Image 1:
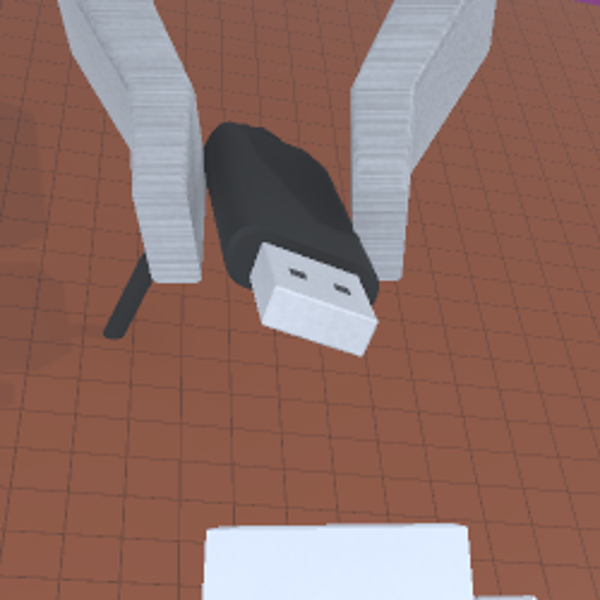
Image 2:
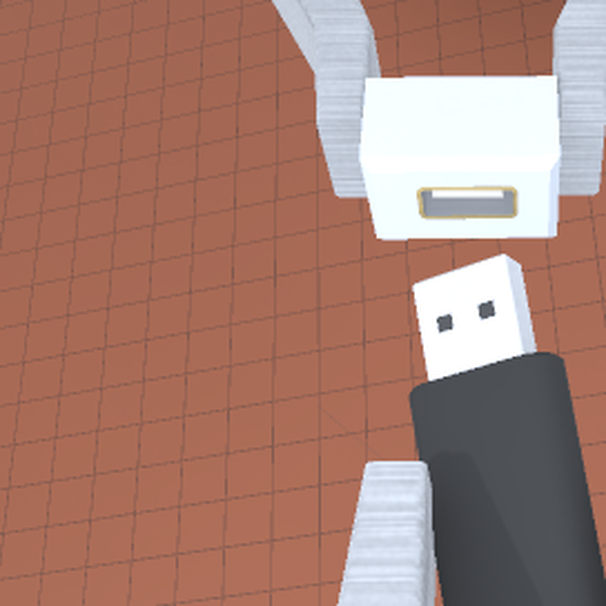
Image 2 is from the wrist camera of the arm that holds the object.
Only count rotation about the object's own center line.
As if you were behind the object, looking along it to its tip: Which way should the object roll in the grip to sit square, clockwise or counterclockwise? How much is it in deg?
23.8° clockwise
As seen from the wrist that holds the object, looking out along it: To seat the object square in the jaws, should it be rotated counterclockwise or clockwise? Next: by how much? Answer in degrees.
23.8° clockwise
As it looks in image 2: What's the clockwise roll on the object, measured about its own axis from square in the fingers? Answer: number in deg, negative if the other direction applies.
-23.8
